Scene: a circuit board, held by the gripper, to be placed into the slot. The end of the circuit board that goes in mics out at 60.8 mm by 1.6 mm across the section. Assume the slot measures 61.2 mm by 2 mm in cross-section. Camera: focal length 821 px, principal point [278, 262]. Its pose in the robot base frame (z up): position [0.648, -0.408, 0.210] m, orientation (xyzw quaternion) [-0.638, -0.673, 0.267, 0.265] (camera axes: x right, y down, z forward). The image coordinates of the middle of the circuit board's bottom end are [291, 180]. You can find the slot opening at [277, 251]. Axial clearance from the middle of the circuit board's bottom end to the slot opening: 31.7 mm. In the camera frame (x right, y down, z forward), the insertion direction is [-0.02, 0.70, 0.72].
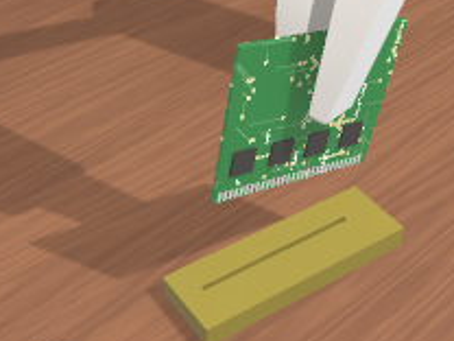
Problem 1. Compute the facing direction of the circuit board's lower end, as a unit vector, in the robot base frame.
[0.07, -0.17, -0.98]
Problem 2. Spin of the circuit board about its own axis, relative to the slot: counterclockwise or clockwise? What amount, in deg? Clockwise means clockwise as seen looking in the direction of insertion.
clockwise, 0.9°
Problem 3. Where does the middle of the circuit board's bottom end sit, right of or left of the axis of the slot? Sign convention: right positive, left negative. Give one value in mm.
+4
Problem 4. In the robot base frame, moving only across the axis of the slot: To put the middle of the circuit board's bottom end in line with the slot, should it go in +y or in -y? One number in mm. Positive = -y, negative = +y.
+4
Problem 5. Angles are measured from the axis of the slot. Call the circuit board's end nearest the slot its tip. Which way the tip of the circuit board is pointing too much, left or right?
It points too much to the left.
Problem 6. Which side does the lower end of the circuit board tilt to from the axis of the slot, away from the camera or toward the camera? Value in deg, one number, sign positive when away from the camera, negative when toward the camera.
-3.6
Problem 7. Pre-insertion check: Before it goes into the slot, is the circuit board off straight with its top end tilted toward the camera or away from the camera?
Its top end is tilted 3.6° away from the camera.
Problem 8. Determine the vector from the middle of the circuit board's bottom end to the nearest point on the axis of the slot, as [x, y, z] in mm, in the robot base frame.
[1.1, -4.1, 0.0]
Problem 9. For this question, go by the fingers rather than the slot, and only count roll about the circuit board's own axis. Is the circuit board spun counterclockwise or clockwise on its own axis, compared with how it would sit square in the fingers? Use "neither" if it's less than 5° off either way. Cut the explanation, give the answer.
clockwise
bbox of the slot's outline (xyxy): [202, 217, 345, 289]
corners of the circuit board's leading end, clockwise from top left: [213, 200], [358, 160], [361, 162], [215, 203]
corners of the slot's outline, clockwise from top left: [202, 286], [342, 217], [345, 220], [206, 289]
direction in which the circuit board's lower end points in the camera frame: [-0.18, 0.72, 0.66]
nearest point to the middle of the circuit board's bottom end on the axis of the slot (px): [278, 182]
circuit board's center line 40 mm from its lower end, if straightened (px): [295, 74]
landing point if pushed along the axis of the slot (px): [288, 250]
